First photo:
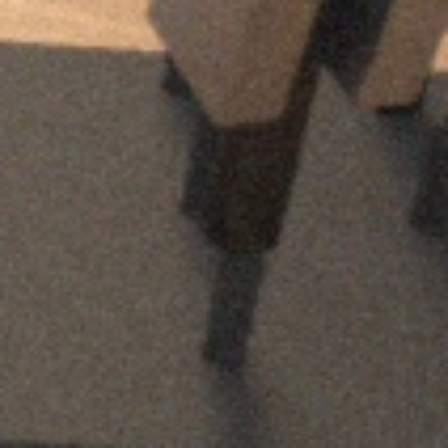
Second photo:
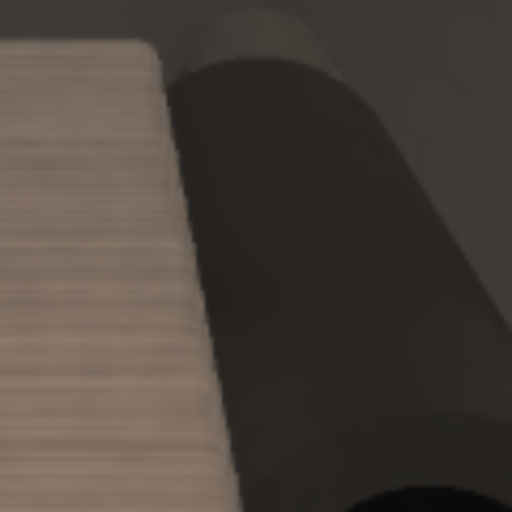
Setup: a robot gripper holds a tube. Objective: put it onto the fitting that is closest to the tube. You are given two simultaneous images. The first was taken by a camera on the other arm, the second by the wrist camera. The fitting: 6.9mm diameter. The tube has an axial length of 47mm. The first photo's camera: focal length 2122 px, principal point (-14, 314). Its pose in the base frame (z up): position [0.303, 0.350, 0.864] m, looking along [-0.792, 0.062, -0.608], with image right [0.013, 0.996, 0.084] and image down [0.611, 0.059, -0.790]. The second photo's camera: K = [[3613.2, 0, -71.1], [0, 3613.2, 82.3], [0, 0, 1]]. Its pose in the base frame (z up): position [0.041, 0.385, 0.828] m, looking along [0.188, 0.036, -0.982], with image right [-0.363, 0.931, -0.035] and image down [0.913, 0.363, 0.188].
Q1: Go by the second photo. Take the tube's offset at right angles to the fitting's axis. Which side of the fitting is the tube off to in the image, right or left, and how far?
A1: Left, 1 mm

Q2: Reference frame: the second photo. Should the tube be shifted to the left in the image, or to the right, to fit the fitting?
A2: It should be shifted to the right.

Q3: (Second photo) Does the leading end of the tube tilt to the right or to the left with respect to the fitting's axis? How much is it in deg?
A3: Left, 2 deg
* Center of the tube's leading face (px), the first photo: (240, 233)
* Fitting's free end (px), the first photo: (244, 248)
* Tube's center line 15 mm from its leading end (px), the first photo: (261, 141)
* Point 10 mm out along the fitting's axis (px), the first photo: (256, 188)
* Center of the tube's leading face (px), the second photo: (255, 202)
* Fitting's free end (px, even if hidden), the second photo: (284, 184)
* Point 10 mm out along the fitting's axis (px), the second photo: (301, 246)
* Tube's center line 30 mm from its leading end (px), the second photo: (348, 435)
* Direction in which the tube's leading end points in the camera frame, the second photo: [0.00, -0.19, 0.98]
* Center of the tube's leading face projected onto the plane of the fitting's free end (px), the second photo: (251, 186)
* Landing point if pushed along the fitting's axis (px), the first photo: (237, 249)
